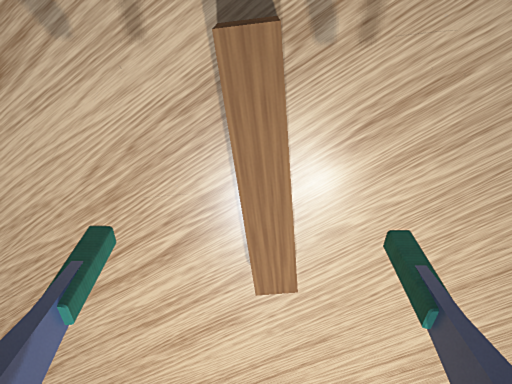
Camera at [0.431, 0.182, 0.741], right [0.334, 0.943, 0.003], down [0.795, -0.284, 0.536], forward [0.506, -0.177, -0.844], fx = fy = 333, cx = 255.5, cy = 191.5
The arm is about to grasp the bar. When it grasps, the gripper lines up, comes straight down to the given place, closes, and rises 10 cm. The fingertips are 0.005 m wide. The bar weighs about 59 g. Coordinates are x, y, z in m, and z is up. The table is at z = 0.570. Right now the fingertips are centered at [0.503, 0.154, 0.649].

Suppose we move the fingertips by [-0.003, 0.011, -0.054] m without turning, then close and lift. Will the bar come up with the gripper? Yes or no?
No
